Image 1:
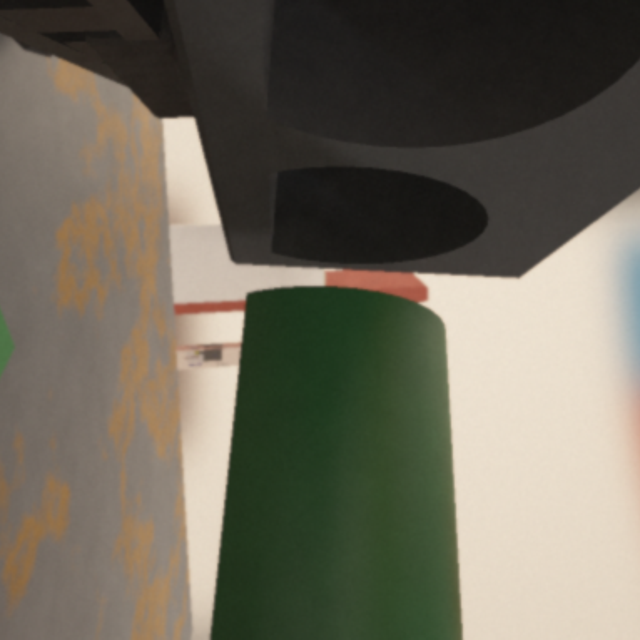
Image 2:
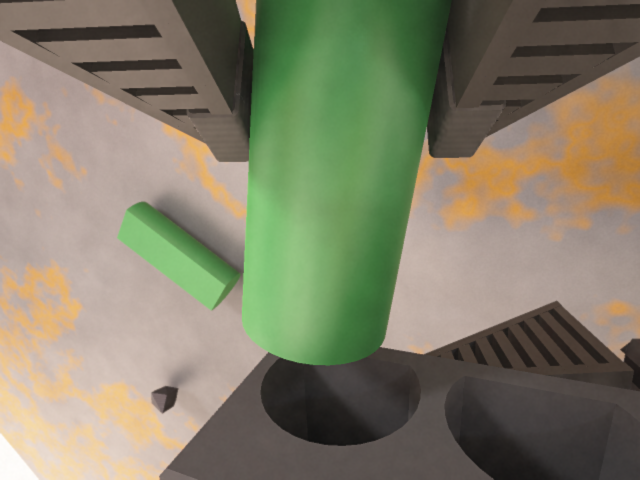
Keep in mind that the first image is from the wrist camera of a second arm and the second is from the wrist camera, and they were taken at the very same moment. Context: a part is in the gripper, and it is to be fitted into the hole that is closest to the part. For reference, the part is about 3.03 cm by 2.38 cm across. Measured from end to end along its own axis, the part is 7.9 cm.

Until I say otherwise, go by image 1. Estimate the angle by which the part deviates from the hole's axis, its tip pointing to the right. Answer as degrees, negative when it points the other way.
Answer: 0
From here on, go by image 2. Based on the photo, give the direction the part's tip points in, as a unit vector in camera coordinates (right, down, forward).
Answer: [-0.11, 0.94, 0.34]
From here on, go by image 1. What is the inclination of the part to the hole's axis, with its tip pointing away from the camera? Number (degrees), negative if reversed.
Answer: +9
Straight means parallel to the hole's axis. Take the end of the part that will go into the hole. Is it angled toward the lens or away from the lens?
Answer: Away from the lens
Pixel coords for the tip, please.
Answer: [324, 335]
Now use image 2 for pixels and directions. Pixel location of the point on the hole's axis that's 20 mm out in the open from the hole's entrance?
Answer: [336, 294]
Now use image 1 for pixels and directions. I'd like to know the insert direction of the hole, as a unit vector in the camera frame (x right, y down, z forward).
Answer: [-0.01, -0.94, 0.33]
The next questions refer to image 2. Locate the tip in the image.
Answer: [314, 318]
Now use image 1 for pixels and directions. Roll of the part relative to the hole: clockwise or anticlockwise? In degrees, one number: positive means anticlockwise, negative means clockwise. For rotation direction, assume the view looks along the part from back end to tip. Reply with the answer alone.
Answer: +1
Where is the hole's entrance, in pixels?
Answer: [353, 225]
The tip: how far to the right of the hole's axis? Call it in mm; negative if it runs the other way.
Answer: -3.1
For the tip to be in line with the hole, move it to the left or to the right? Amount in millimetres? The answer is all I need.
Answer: Right, 3.1 mm
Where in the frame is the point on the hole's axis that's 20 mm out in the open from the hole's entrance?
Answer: [348, 393]
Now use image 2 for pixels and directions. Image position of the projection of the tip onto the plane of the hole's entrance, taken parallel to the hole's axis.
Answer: [317, 368]
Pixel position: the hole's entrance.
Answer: [339, 381]
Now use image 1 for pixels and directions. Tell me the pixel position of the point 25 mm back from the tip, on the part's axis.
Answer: [314, 562]
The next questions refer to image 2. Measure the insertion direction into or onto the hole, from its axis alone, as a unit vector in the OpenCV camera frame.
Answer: [0.04, 0.96, 0.29]
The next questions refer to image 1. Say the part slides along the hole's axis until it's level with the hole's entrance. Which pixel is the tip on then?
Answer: [328, 239]
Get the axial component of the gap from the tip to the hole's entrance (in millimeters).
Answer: 12.5 mm
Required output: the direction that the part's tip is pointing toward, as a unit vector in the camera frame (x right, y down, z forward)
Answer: [-0.03, -0.88, 0.47]
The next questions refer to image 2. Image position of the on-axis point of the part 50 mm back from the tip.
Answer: [345, 58]
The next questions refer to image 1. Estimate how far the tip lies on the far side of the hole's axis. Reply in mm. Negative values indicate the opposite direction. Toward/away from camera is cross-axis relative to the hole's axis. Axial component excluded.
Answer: +5.9
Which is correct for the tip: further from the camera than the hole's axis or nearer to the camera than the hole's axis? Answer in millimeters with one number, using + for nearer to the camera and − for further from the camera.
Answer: -5.9
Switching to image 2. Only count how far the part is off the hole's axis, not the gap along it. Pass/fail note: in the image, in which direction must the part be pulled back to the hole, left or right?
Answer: Right
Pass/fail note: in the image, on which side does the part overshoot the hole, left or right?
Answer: Left
